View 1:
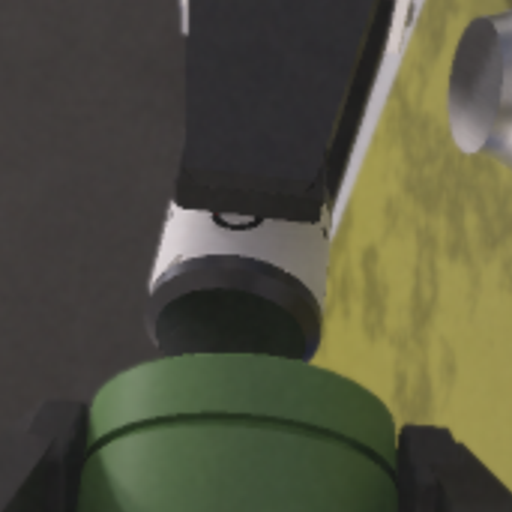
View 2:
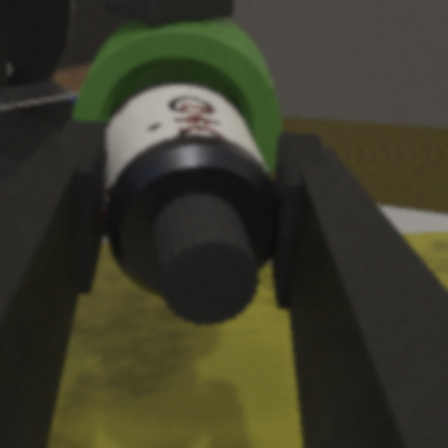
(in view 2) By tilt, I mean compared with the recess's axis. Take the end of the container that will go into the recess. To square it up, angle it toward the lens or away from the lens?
Away from the lens
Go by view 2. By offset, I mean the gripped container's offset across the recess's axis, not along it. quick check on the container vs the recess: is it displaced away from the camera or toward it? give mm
toward the camera, 2.4 mm
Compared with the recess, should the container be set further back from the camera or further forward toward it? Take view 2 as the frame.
Further back
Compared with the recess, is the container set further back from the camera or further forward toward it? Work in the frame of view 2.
Further forward
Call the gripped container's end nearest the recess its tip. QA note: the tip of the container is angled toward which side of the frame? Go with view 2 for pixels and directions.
Left
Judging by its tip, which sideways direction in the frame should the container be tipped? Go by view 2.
Right
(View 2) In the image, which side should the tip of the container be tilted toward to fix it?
Right
